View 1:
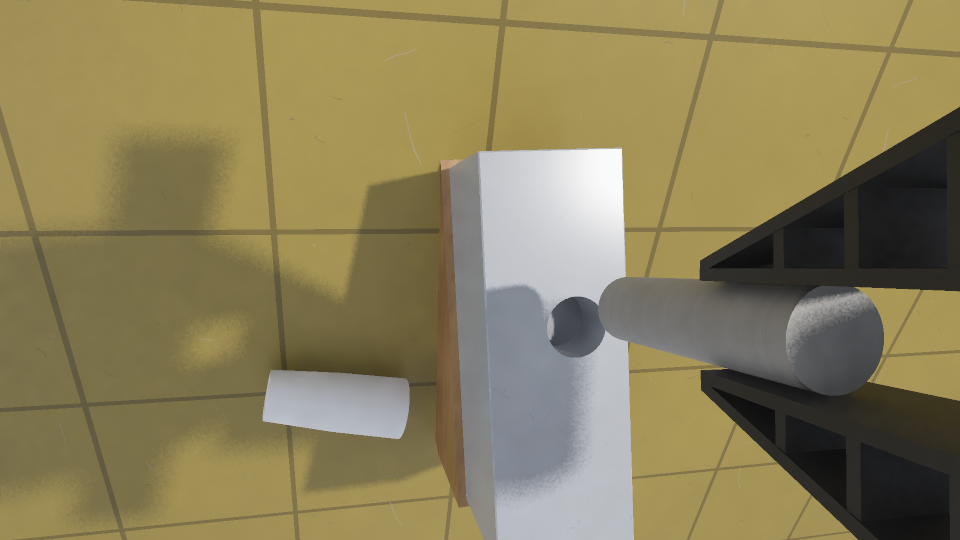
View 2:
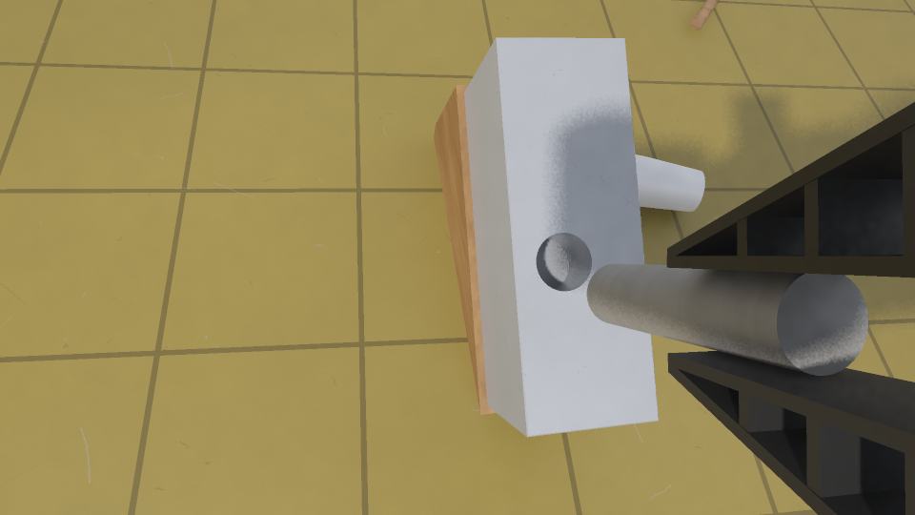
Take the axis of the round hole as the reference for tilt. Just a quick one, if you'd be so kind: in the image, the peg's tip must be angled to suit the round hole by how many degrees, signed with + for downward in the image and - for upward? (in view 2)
+4°
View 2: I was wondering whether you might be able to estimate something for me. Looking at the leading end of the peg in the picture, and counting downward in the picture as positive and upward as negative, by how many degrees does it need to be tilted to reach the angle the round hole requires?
+4°
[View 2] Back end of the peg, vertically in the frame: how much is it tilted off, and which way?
4°, down
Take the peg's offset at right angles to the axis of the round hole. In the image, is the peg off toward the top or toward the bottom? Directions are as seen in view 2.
Bottom
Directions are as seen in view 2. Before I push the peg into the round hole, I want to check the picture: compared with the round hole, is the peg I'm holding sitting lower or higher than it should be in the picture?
lower
